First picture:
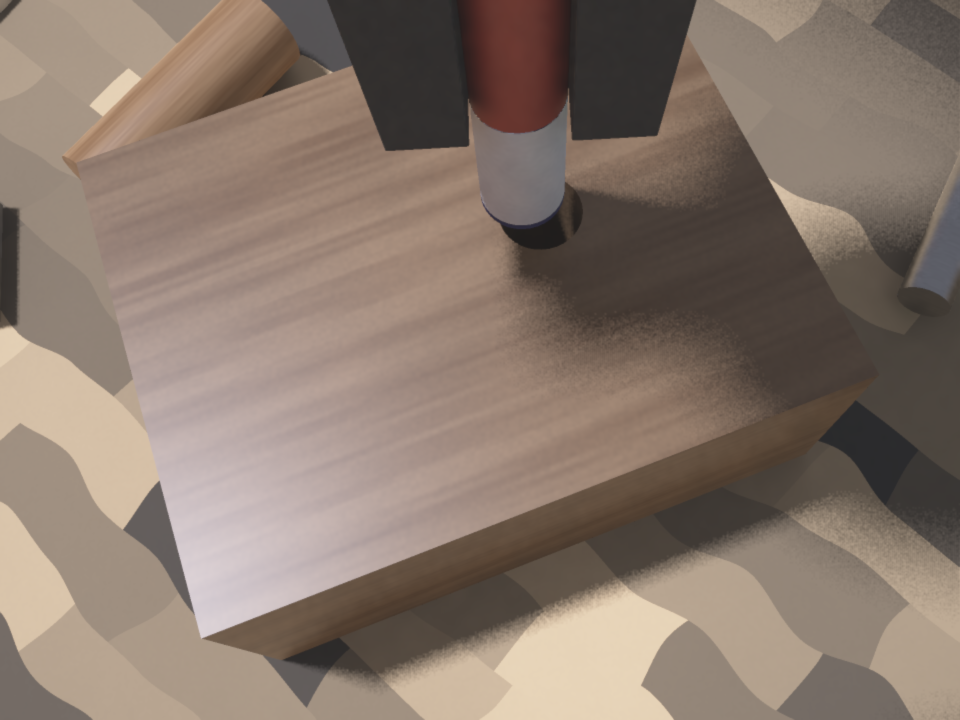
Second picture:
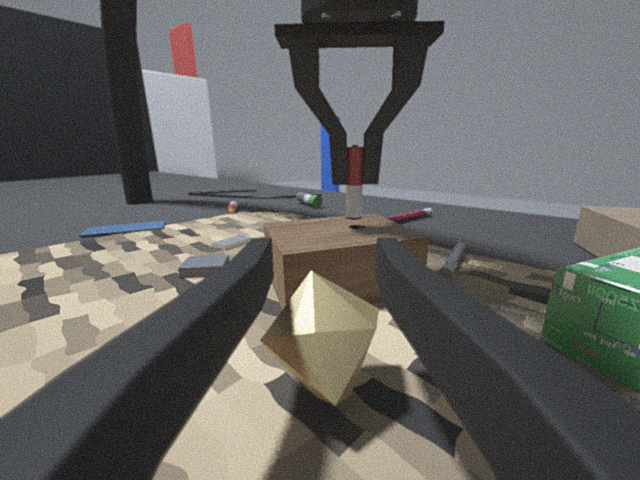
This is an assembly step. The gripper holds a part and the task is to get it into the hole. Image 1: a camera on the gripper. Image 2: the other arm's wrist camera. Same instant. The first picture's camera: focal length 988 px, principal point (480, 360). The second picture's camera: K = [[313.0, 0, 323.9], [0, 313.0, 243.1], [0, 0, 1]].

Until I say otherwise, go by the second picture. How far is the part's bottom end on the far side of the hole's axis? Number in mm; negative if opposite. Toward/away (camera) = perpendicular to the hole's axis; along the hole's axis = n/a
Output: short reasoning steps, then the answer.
The second picture: tip at (353, 218), hole at (356, 226)
The first picture: tip at (522, 193), hole at (540, 211)
Let g be the gap along the axis, d the offset away from the second picture's camera, and s the offset to the right in the second picture
s ≈ -2.2 mm
In the second picture it looks 5.7 mm out along the axis: 0.97 g + 0.25 d = 5.7
In the first picture it looks 2.4 mm out along the axis: 0.49 g + 0.87 d - 0.04 s = 2.4
Solving: g = 6.1 mm, d = -0.8 mm
So: -0.8
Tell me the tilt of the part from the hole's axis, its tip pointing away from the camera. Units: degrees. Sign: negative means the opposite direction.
1
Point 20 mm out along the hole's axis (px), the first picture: (539, 124)
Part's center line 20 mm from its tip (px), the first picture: (518, 99)
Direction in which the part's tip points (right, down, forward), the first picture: [0.06, 0.34, 0.94]
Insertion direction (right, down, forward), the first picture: [0.06, 0.35, 0.93]
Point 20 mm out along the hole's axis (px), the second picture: (357, 196)
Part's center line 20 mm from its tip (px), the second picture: (354, 186)
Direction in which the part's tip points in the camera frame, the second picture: [0.01, 0.95, 0.32]
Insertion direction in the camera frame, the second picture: [0.01, 0.95, 0.31]
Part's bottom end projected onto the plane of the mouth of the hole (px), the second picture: (353, 227)
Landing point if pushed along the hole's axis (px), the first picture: (523, 216)
